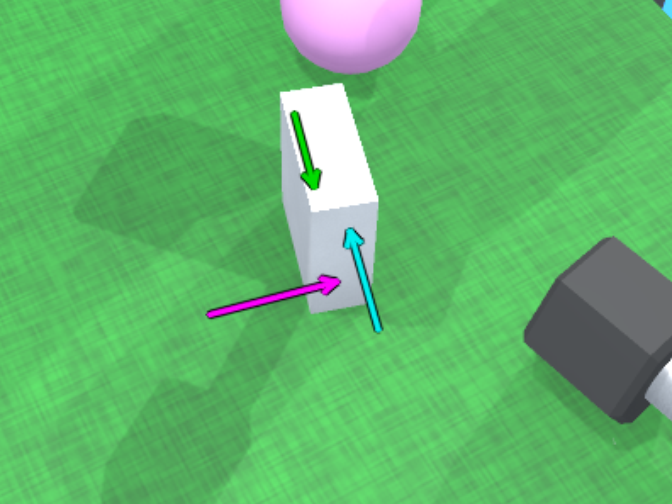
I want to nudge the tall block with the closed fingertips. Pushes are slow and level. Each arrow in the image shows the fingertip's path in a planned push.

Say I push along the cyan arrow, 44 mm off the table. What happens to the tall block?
It slides along with almost no turn.
